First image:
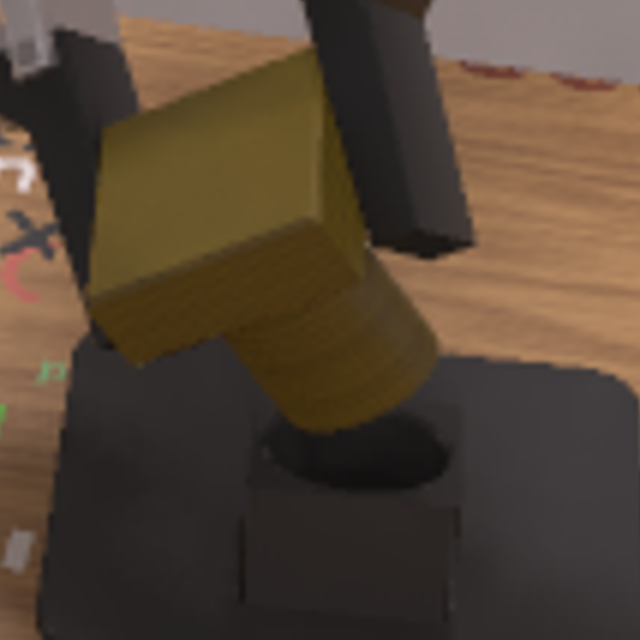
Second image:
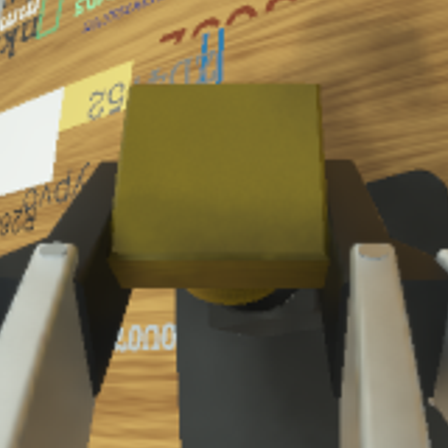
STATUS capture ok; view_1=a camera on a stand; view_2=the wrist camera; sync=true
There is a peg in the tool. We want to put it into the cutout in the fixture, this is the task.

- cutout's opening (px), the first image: (357, 445)
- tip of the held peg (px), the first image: (360, 375)
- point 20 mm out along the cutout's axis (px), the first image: (367, 344)
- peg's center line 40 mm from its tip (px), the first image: (233, 210)
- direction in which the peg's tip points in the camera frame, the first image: [0.56, 0.66, 0.50]
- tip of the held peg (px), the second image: (230, 266)
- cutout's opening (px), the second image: (256, 273)
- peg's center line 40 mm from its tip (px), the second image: (222, 187)
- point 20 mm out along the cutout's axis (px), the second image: (212, 258)
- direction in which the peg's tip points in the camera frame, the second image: [0.00, 0.46, 0.89]
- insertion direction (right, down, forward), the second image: [0.54, 0.25, 0.81]
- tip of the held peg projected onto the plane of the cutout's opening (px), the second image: (259, 275)
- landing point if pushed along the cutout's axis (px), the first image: (353, 441)
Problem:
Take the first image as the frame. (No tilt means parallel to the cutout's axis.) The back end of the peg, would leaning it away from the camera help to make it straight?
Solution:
Yes
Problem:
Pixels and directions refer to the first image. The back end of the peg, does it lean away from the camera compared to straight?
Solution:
No
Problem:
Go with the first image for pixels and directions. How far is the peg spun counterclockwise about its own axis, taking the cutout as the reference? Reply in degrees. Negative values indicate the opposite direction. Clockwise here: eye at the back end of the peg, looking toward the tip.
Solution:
-1
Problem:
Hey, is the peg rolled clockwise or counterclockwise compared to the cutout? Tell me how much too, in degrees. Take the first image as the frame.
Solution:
clockwise, 1°
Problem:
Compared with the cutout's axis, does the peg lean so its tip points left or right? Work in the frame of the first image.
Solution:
right
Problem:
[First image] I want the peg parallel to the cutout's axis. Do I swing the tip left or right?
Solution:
left
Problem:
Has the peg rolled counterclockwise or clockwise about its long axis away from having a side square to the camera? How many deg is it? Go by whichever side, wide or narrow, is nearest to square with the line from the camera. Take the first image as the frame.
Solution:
clockwise, 27°
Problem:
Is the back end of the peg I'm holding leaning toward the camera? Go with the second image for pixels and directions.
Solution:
Yes.
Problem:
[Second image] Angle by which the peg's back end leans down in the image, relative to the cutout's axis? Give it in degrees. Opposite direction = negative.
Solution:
-21
